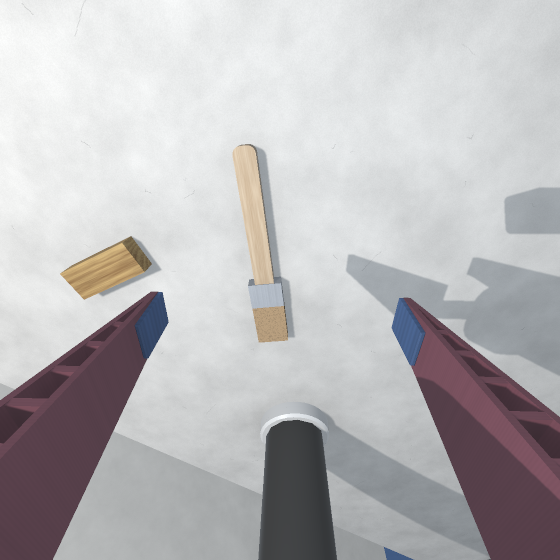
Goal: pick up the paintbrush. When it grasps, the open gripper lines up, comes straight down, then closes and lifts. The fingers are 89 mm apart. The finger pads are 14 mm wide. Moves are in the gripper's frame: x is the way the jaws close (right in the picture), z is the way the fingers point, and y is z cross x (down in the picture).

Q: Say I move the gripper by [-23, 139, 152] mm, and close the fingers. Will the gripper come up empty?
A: No.
